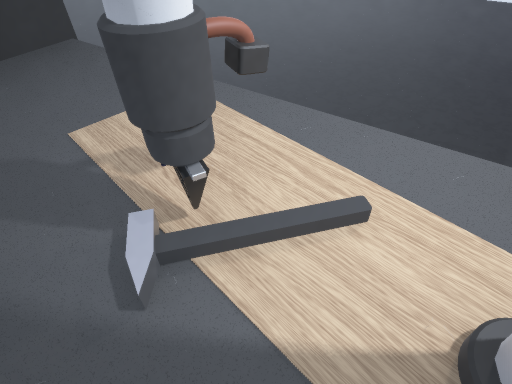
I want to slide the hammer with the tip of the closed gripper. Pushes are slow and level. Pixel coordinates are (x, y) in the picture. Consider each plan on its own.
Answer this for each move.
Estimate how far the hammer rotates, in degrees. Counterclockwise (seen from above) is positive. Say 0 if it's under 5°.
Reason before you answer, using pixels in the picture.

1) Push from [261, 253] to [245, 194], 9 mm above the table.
Center of mass: [160, 245]
Looking along the push, its line passes 94 mm right of the center of mass.
Pushing on the right turns it counterclockwise.
Answer: 36

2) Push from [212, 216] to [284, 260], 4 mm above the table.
Center of mass: [160, 245]
Looking along the push, its line passes 62 mm left of the center of mass.
Pushing on the left turns it clockwise.
Answer: -26

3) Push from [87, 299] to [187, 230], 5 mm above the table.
Center of mass: [160, 245]
Looking along the push, its line passes 2 mm left of the center of mass.
That leaves almost no lever to turn it.
Answer: 0
